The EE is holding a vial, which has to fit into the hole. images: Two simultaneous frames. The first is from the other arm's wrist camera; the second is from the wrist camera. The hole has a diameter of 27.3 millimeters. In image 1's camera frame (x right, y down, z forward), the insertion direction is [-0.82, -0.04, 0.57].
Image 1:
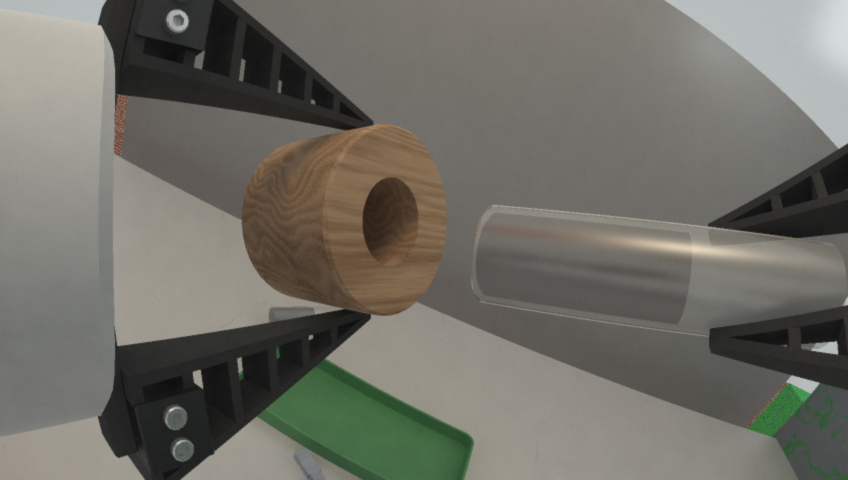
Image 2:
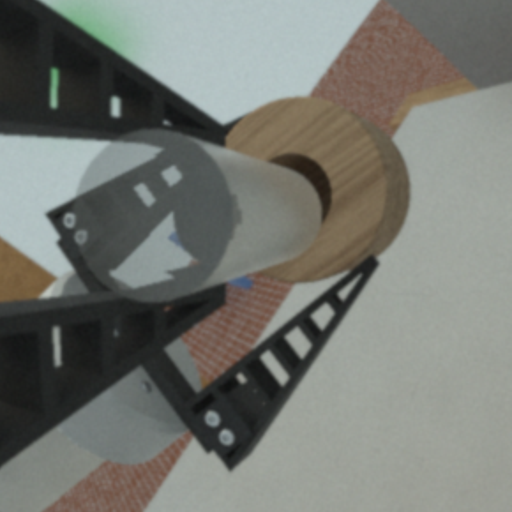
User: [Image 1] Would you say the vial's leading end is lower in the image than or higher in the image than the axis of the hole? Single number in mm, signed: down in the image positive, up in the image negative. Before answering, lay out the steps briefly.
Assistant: Tip at x=486, y=253, hole at x=392, y=221
Gap along the axis ≈ 31.3 mm
Pushed straight in, it lands at x=394, y=248
Its miss has a component of 26.3 px down in the image
Scale that way ≈ 3.25 px/mm
Offset = 26.3 / 3.25 = 8.1 mm
So: 8.1
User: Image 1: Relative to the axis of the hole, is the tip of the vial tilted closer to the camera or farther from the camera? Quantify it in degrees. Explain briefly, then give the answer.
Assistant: If it were straight, the vial would be seen about 64° from end-on
It's seen about 71° from end-on
Its rear end leans 71 - 64 = 7° farther from the camera, so its tip points closer to the camera
So: Closer, 7°
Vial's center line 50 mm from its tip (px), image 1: x=676, y=277
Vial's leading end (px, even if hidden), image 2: x=275, y=214
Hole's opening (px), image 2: x=290, y=195
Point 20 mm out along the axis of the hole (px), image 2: x=269, y=194
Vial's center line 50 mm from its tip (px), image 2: x=225, y=215
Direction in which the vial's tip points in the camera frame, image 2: [0.16, -0.07, 0.98]
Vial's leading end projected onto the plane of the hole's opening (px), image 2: x=308, y=213
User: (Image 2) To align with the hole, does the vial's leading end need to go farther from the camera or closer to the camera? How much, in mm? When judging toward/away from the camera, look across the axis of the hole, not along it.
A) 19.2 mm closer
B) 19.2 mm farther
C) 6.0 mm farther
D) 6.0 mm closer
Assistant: C
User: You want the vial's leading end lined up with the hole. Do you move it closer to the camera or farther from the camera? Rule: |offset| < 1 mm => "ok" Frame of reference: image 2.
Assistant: Farther
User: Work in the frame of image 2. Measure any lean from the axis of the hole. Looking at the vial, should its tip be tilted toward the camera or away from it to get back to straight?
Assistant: toward
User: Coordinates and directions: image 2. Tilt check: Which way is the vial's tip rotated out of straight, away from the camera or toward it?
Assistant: The tip is rotated 8° away from the camera.
